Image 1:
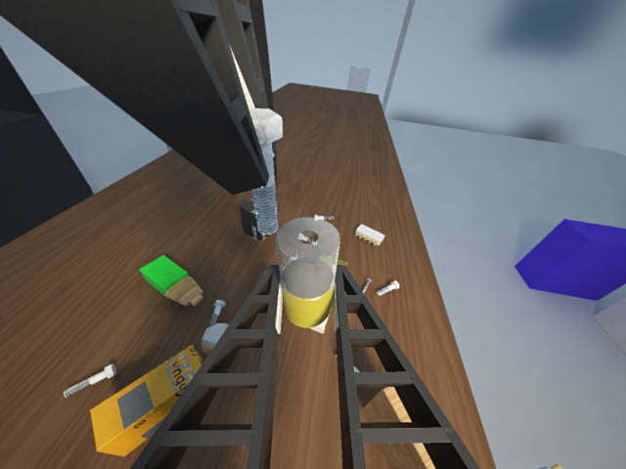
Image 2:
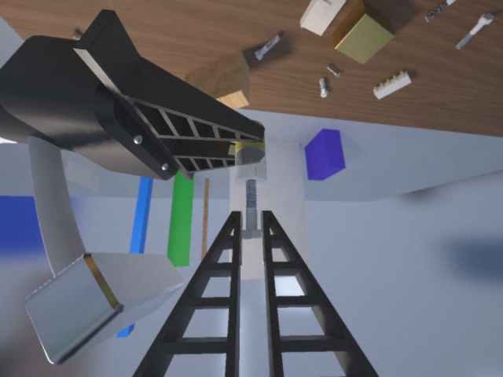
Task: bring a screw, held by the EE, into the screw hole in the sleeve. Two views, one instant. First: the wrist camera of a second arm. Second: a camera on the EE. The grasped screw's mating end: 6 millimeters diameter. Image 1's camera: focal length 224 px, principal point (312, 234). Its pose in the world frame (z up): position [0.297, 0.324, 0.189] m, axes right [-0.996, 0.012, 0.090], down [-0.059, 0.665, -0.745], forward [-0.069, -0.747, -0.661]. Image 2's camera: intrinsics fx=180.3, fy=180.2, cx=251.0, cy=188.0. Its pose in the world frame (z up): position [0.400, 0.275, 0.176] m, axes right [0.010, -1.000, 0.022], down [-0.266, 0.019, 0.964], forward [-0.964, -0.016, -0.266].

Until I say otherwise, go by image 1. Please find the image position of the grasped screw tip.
(268, 228)
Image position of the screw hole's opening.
(308, 236)
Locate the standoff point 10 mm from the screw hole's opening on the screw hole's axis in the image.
(308, 210)
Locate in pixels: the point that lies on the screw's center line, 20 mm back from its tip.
(260, 164)
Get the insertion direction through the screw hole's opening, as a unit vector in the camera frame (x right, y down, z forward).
[-0.02, 0.74, 0.67]
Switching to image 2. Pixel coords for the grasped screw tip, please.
(251, 180)
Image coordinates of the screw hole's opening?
(250, 183)
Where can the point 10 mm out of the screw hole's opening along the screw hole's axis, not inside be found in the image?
(251, 198)
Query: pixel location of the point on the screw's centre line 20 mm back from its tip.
(251, 217)
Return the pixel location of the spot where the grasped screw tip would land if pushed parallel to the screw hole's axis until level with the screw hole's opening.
(251, 175)
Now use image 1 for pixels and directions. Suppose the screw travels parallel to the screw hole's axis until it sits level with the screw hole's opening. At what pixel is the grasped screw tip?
(269, 236)
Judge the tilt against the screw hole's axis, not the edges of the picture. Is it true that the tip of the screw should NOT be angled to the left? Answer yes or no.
yes
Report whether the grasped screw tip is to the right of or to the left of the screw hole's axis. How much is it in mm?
left, 11.8 mm
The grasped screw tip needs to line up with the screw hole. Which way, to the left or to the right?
right
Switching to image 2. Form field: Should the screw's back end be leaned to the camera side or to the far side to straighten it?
The back end should be leaned 2° to the camera side.
